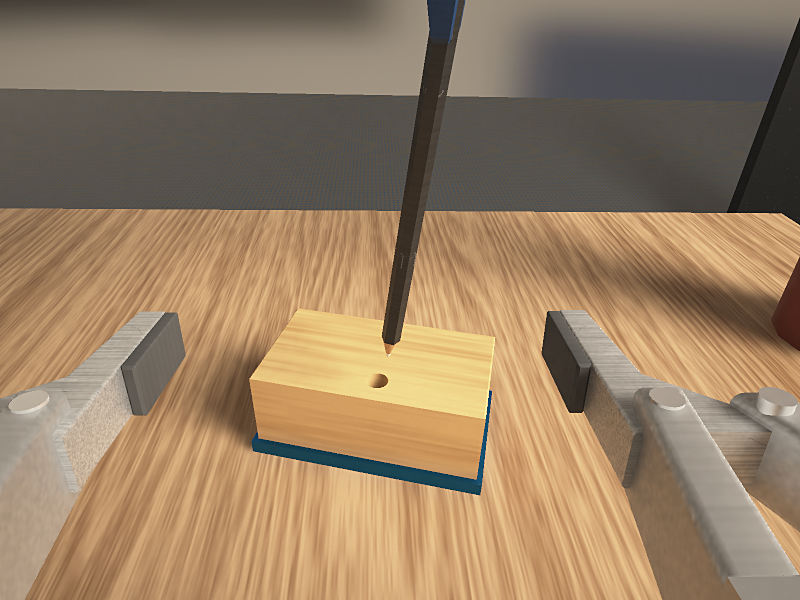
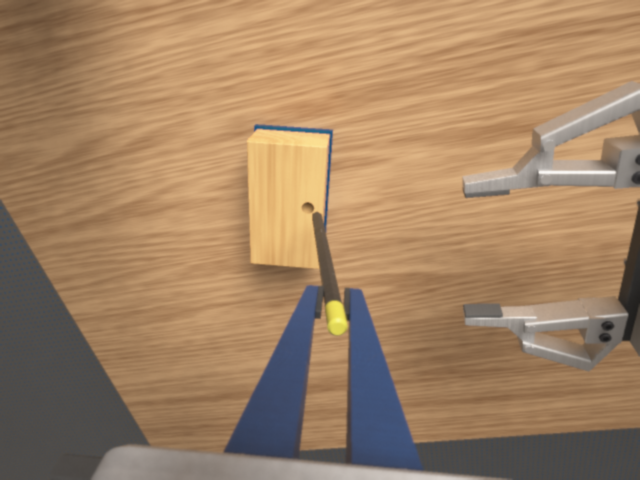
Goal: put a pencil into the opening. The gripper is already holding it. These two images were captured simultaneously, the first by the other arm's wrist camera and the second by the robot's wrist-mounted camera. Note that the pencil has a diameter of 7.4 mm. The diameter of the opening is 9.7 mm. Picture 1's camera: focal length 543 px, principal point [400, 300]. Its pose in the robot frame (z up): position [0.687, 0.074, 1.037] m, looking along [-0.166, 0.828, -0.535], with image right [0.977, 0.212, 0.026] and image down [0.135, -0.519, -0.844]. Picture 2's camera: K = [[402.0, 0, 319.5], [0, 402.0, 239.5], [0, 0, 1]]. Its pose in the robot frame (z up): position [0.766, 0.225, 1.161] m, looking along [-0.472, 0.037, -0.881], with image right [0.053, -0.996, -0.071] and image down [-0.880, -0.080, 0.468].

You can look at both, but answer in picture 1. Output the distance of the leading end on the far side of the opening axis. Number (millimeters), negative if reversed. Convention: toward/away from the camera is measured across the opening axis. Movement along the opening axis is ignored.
-8.7
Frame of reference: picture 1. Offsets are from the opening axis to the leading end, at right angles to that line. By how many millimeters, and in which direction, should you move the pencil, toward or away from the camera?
8.7 mm away from the camera
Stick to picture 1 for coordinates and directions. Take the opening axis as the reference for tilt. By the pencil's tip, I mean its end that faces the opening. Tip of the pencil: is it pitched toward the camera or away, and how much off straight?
Away, 9°
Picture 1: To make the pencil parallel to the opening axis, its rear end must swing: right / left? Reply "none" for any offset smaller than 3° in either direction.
left
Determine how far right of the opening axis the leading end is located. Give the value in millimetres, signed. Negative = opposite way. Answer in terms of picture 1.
4.3
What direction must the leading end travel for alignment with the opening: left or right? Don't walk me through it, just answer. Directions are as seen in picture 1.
left
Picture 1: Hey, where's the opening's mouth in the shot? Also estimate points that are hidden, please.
[377, 380]
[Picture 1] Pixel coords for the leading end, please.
[387, 356]
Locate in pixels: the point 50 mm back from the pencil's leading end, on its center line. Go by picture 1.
[405, 255]
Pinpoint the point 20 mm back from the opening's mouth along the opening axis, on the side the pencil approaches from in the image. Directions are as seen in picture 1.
[377, 343]
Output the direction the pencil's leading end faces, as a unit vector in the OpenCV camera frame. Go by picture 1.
[-0.13, 0.75, 0.65]
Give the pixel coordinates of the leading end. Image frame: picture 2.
[315, 212]
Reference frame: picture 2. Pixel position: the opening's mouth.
[307, 208]
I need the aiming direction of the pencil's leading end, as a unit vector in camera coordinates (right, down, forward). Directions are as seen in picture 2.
[-0.06, -0.35, 0.93]
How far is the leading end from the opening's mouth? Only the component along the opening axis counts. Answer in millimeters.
20.1 mm
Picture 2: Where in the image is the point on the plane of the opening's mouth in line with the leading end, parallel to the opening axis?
[318, 201]
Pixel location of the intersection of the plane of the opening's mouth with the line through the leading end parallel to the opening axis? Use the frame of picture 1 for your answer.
[387, 394]
